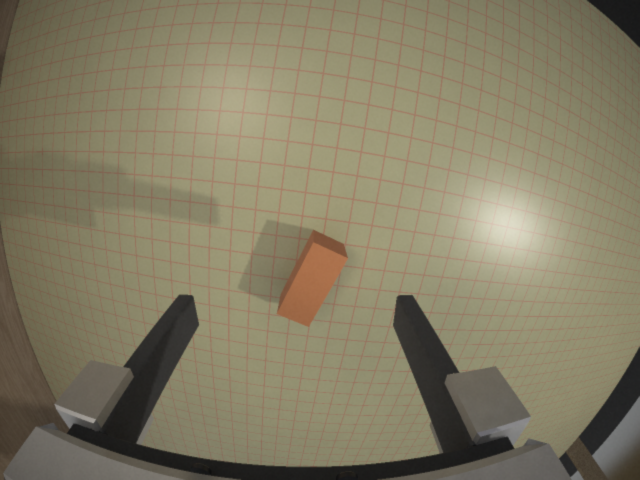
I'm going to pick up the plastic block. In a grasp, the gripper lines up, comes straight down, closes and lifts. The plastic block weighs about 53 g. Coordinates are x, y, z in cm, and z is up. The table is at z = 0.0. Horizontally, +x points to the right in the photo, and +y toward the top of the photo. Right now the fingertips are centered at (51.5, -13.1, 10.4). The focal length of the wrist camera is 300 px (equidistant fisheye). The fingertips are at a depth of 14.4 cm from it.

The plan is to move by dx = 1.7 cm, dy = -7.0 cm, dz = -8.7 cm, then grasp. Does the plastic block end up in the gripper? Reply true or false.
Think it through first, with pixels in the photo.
Open fingertips: (263, 328) and (380, 327)
Their height above the table: 1.8 cm
Way in: clear.
Between the pads: nothing. They close 0.3 cm to the side of it.
Answer: false

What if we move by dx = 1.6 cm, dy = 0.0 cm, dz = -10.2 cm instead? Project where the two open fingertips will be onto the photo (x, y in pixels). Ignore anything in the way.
(259, 246) and (382, 245)

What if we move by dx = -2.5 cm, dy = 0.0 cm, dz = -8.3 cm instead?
(204, 254) and (334, 254)

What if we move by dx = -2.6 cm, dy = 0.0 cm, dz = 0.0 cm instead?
(154, 307) and (342, 312)

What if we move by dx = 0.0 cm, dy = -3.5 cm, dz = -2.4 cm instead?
(219, 337) and (378, 338)

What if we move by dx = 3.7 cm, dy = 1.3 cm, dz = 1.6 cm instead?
(259, 306) and (478, 299)

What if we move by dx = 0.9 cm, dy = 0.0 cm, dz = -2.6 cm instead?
(225, 288) and (397, 287)

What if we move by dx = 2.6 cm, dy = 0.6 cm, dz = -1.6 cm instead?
(249, 287) and (432, 284)

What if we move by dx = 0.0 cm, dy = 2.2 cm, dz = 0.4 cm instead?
(186, 274) and (401, 274)
